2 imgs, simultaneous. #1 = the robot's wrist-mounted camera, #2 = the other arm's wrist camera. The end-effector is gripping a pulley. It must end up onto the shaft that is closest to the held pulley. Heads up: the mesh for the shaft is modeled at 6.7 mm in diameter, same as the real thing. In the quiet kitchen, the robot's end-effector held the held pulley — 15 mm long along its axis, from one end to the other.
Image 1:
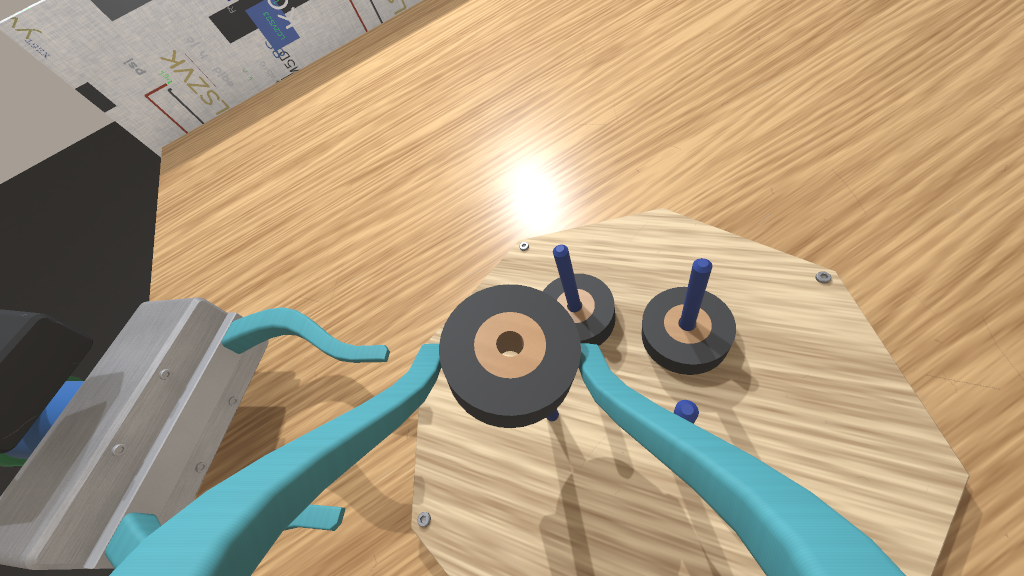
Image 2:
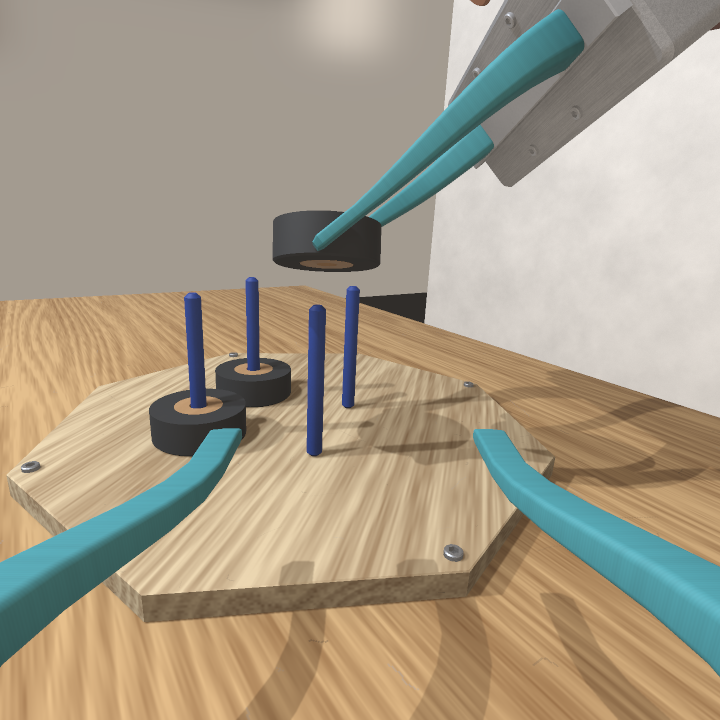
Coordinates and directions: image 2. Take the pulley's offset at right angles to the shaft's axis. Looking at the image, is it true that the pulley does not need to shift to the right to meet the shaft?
Yes

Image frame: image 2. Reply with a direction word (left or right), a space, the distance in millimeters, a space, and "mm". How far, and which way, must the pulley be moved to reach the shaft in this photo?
left 3.1 mm

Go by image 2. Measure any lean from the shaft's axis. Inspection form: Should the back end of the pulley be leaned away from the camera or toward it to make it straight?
The back end should be leaned 15° toward the camera.
